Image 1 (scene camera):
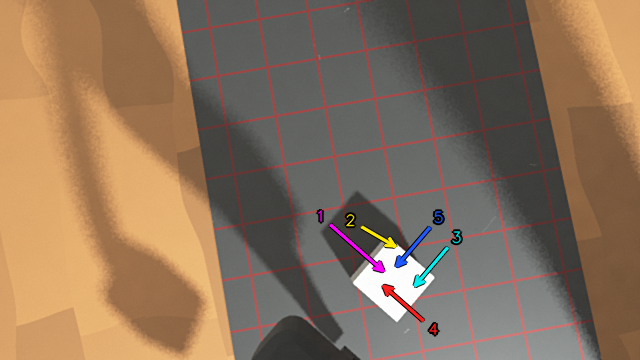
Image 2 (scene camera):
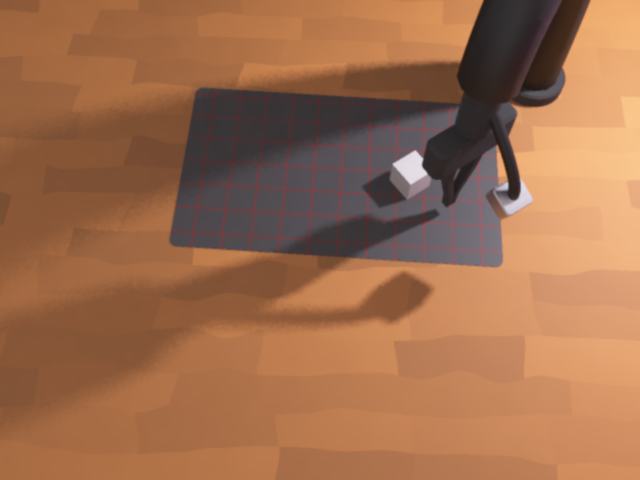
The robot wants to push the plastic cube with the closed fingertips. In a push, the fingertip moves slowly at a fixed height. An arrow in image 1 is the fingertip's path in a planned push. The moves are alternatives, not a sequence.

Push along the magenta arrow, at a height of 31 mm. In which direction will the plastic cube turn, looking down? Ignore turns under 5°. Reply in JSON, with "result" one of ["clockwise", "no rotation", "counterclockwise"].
{"result": "no rotation"}

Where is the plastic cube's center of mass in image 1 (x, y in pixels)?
(390, 277)

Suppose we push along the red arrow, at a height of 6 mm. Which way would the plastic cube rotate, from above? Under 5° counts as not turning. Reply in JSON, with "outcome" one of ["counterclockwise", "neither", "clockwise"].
{"outcome": "clockwise"}

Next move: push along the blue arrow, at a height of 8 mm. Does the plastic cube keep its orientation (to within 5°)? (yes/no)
yes
